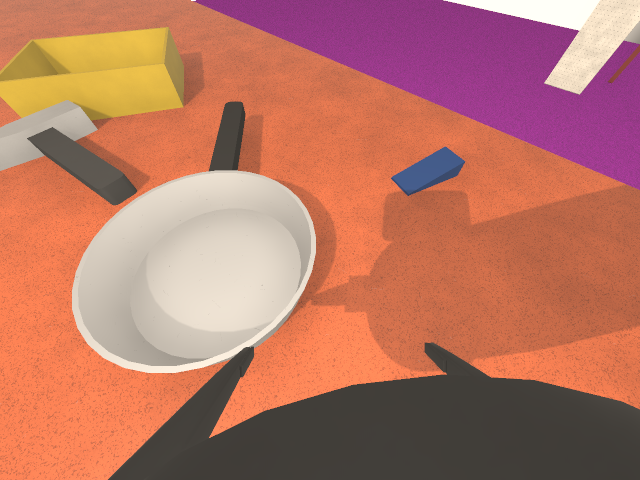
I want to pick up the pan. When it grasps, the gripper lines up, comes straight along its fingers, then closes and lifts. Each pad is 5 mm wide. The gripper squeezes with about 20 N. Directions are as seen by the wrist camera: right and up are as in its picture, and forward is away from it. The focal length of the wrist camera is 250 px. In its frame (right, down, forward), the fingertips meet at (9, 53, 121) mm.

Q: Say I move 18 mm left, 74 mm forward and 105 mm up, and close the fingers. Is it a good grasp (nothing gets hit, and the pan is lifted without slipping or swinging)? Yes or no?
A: No
